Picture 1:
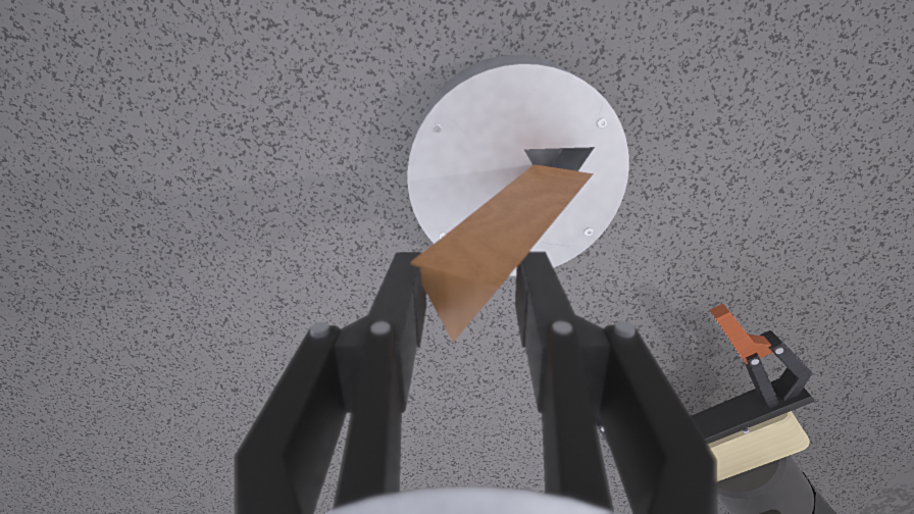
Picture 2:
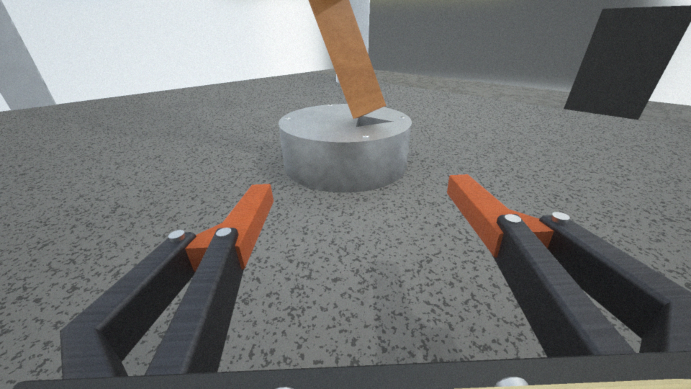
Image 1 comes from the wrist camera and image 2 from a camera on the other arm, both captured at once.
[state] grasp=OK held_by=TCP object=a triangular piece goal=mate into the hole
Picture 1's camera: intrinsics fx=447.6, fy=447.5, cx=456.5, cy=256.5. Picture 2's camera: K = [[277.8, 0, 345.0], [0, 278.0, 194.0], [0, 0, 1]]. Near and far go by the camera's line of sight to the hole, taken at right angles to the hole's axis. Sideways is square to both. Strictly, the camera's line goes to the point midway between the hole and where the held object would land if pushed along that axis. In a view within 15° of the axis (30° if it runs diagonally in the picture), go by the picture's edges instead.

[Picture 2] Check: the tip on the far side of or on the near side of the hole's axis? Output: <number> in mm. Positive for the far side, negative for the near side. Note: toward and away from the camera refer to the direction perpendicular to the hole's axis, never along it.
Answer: -6.5
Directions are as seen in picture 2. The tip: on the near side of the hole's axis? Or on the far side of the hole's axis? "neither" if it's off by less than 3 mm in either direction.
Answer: near side
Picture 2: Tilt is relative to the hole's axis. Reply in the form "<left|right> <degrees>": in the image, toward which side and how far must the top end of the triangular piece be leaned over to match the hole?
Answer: right 23
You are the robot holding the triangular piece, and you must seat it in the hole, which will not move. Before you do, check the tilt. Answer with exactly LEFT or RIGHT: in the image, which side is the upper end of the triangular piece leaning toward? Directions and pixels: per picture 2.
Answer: LEFT
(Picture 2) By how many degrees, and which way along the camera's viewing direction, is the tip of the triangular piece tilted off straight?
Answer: 17° toward the camera
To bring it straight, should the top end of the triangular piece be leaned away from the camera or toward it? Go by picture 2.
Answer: Lean it 17 degrees toward the camera.
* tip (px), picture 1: [560, 185]
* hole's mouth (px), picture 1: [557, 167]
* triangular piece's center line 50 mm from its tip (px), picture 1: [527, 220]
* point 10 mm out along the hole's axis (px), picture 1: [561, 174]
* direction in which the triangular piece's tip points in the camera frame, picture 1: [0.47, -0.43, 0.77]
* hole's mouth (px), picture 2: [369, 121]
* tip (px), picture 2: [366, 114]
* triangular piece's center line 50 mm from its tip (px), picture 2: [344, 55]
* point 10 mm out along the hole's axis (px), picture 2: [369, 109]
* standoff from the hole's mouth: 7.7 mm
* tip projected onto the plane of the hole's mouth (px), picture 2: [365, 123]
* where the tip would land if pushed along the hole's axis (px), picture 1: [558, 180]
